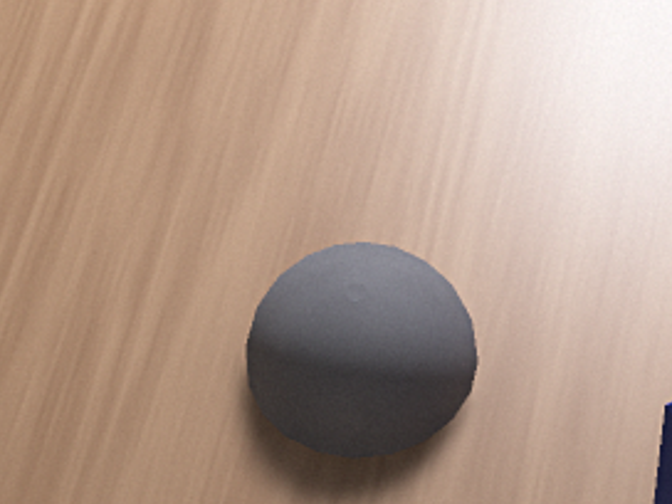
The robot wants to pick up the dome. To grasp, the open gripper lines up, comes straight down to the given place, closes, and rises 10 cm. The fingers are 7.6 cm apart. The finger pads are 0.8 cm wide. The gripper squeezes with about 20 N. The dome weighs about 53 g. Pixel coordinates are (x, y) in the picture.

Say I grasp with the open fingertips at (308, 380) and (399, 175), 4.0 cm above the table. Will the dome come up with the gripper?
No
